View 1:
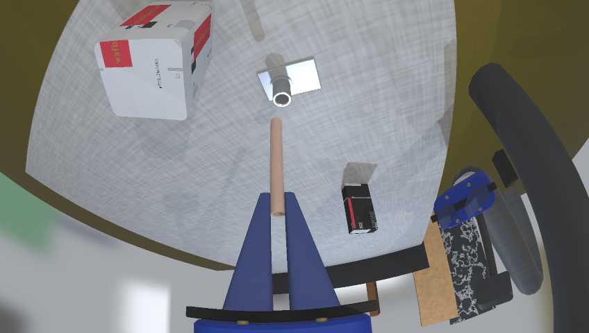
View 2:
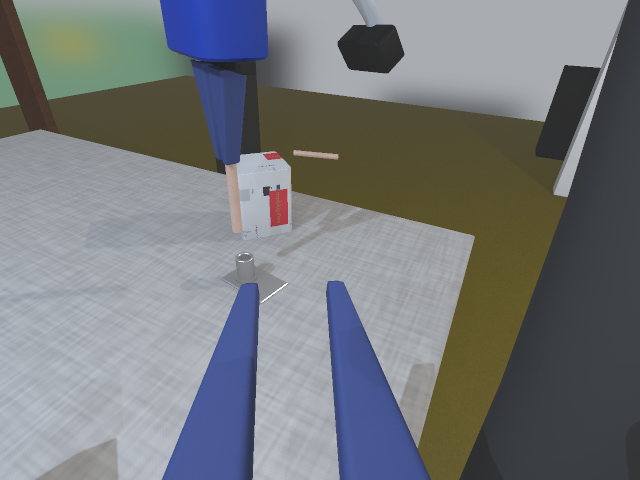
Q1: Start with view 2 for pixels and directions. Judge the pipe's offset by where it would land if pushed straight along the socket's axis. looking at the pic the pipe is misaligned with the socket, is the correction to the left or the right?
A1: to the right
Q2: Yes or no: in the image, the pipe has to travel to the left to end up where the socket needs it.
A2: No
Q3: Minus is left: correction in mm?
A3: 3.5 mm
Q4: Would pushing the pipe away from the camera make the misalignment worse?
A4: Yes
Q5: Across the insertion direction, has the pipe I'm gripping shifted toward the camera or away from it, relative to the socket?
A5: It has shifted away from the camera.
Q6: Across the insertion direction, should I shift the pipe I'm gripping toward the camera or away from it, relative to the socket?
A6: I should shift it toward the camera.
